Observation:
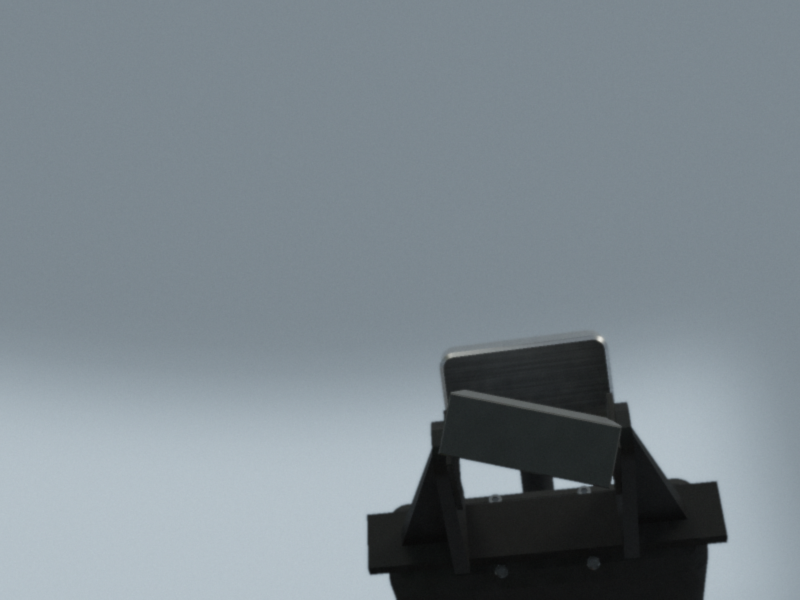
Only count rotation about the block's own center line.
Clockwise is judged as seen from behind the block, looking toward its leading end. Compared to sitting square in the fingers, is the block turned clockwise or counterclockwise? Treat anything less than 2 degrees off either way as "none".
Counterclockwise
